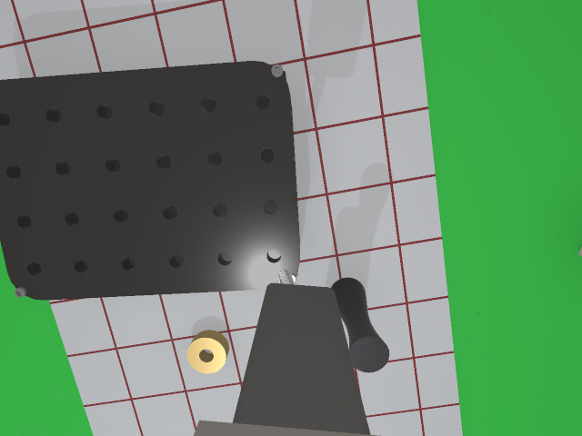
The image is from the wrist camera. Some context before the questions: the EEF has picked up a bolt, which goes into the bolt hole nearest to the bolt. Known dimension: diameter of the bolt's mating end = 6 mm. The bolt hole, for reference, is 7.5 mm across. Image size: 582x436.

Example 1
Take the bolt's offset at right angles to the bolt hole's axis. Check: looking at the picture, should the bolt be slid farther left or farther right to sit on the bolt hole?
Farther left
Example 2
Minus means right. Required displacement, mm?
7.0 mm
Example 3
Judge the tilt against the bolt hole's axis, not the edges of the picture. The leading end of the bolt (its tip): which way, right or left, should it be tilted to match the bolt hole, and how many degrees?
Right, 9°
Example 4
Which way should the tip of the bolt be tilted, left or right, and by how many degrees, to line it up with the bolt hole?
Right, 9 degrees
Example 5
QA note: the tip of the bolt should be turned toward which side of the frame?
Right
